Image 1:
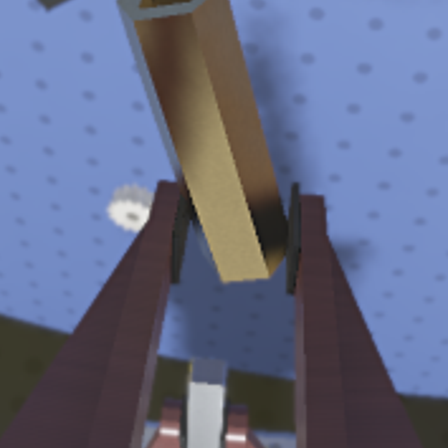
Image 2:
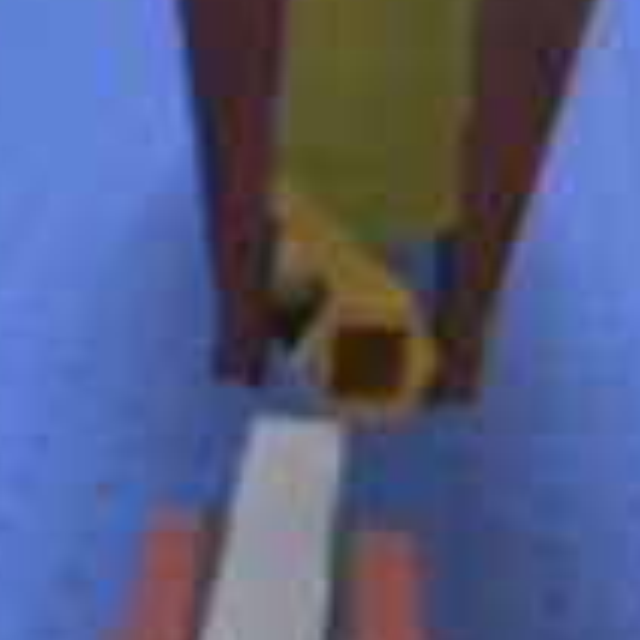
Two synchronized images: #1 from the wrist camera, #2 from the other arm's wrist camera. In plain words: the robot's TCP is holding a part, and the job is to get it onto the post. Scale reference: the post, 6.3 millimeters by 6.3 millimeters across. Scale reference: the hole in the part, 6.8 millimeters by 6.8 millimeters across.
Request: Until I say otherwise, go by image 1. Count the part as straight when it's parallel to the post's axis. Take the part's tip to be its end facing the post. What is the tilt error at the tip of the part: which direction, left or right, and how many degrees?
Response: Right, 16.3°
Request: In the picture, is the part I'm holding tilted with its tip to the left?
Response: No
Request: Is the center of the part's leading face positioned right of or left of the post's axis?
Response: Right
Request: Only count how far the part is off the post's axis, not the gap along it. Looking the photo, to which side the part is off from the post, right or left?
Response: Right
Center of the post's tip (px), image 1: [207, 371]
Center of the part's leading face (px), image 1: [248, 251]
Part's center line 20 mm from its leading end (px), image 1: [216, 152]
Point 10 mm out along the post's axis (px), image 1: [209, 339]
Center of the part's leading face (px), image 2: [368, 361]
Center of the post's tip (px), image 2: [295, 460]
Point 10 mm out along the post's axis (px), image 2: [302, 415]
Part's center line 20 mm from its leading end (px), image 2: [314, 297]
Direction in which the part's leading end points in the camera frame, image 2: [0.26, 0.09, -0.96]
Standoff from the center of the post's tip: 31.1 mm
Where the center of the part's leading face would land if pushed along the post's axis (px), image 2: [361, 488]
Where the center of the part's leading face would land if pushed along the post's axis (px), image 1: [236, 366]
